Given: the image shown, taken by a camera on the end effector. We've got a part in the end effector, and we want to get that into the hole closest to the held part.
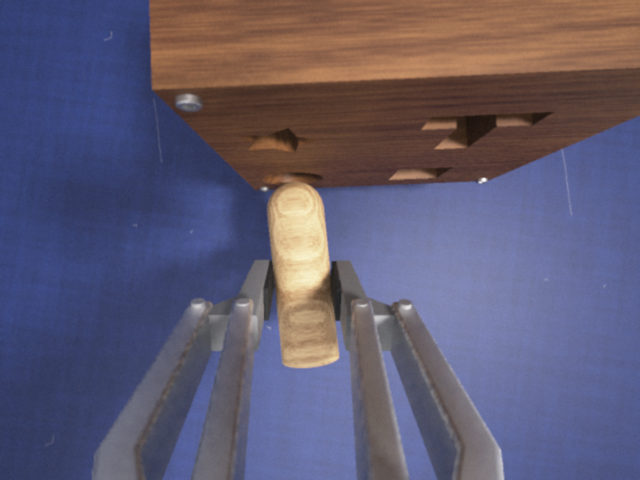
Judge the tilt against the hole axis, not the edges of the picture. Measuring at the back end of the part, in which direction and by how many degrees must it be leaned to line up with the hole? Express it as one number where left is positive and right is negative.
+4°
